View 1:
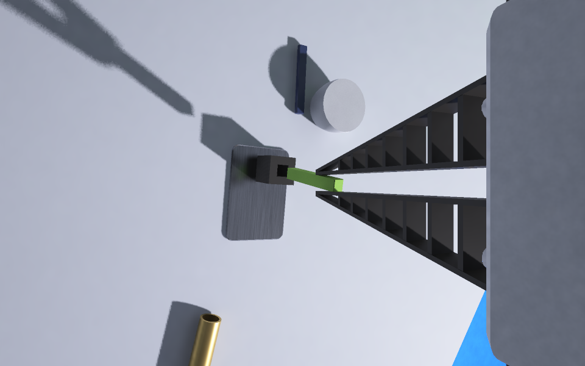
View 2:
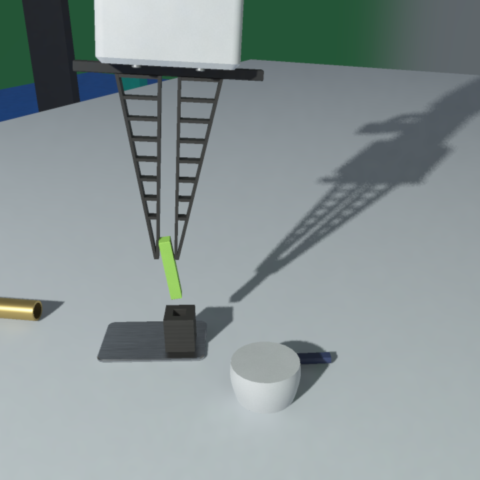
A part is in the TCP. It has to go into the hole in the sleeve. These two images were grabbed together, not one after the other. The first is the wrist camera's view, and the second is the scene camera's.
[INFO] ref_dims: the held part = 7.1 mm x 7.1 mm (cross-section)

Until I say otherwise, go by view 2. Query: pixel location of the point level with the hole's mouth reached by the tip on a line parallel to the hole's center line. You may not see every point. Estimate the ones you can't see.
[177, 312]
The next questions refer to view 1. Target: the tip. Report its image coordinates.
[291, 173]
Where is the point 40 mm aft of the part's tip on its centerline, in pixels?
[333, 184]
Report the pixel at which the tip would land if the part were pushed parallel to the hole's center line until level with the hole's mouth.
[282, 172]
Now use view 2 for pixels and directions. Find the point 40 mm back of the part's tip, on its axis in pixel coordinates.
[165, 245]
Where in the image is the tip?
[176, 295]
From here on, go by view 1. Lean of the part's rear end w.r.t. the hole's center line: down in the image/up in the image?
Down
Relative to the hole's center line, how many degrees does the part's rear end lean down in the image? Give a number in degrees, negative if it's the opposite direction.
5.8
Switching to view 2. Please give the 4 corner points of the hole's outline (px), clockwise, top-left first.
[173, 309], [186, 309], [185, 315], [172, 315]
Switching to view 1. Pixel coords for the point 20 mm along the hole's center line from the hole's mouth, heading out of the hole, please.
[296, 171]
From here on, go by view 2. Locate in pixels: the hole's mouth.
[179, 312]
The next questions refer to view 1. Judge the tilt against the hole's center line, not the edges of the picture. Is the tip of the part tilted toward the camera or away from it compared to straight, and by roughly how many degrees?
Toward the camera, 9.0°
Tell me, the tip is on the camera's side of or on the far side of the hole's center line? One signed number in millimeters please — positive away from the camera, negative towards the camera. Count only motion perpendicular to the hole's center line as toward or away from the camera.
0
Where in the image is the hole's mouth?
[282, 170]
